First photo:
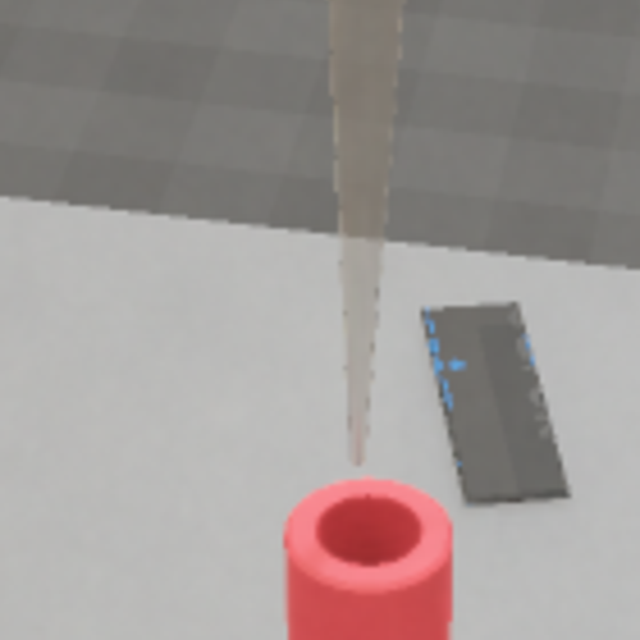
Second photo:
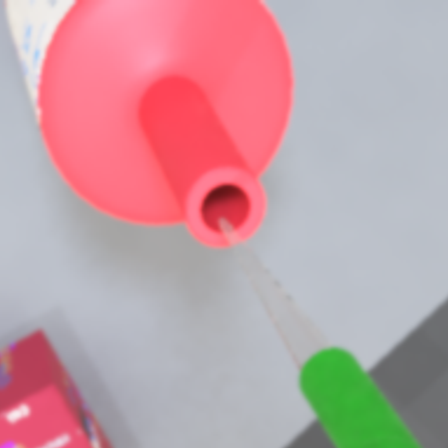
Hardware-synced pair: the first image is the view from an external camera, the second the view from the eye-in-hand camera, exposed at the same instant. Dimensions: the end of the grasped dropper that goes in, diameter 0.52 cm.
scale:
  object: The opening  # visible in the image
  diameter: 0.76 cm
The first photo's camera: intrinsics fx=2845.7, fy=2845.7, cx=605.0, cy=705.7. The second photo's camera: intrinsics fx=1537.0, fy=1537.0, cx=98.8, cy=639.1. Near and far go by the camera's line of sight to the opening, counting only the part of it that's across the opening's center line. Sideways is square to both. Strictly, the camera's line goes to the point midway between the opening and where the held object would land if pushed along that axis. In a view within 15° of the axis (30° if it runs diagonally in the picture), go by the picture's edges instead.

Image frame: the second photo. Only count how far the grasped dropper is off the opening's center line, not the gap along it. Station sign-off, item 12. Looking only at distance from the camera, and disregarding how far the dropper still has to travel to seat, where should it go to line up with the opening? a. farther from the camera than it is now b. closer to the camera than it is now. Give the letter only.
a
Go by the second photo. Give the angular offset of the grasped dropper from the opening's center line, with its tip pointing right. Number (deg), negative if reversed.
-3
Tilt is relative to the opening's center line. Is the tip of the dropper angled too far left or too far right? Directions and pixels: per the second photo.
Too far left
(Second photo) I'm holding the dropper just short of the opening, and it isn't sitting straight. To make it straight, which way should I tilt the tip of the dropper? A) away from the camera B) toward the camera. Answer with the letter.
A
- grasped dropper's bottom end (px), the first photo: [357, 460]
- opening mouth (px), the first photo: [369, 530]
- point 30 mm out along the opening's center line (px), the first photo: [368, 172]
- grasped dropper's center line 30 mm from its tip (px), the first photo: [363, 114]
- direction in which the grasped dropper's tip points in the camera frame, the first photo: [-0.08, 0.64, 0.77]
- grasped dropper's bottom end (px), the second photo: [221, 221]
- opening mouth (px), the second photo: [225, 208]
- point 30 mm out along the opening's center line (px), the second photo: [268, 288]
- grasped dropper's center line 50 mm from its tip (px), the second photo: [334, 384]
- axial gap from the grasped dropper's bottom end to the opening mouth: 5 mm
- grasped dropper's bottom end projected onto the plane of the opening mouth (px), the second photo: [215, 208]
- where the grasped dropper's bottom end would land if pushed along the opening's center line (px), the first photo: [357, 517]
